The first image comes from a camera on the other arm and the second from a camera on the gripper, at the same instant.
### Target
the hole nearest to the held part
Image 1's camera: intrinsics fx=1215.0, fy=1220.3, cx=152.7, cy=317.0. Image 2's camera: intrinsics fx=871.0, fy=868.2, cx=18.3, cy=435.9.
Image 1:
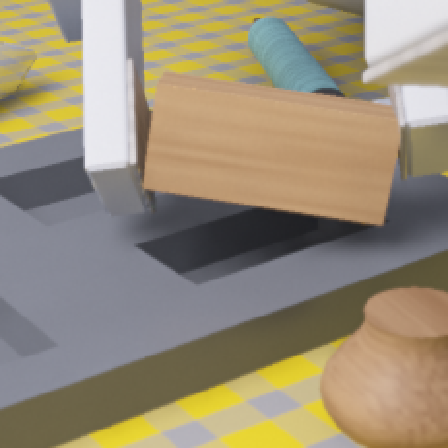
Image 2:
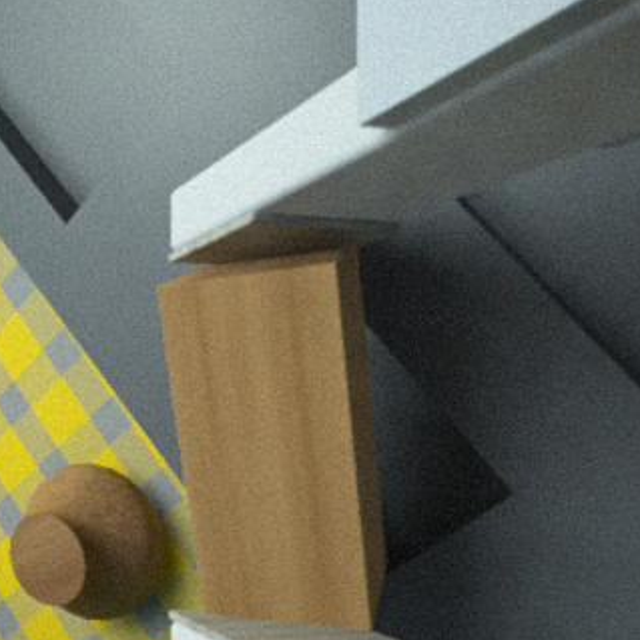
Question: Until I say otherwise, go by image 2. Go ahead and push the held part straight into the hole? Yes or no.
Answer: No. Swing the held part's rear end 12° up in the image and 8° farther from the camera, pivoting on its leading end. Twist it 37° counterclockwise, as seen from its rear end. Move the held part 0.9 mm down in the image and 3.0 mm closer to the camera. Then slide it straight in.

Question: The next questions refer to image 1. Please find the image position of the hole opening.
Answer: (262, 233)

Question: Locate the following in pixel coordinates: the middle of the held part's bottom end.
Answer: (261, 195)

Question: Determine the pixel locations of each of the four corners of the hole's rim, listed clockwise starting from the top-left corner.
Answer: (133, 245), (318, 188), (389, 221), (196, 285)

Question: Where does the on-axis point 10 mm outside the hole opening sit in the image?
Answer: (262, 194)

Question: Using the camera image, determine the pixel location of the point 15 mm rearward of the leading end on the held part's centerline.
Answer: (272, 131)

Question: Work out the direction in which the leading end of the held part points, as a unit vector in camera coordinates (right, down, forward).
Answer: [-0.14, 0.94, 0.31]

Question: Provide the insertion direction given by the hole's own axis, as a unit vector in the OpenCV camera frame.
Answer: [0.05, 0.88, 0.47]

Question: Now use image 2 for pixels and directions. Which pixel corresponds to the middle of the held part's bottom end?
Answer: (293, 415)

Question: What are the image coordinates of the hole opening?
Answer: (334, 409)

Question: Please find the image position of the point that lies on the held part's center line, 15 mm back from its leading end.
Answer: (275, 442)

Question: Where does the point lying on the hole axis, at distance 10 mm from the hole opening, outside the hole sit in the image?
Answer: (313, 415)

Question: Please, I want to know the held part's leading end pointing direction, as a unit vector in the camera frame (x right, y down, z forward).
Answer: [0.45, -0.29, 0.84]

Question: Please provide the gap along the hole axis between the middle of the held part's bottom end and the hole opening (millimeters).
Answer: 10.9

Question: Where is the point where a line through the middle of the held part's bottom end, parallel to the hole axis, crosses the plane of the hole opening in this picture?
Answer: (316, 409)

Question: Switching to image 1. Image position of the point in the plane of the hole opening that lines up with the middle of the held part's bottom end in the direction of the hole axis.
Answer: (261, 238)
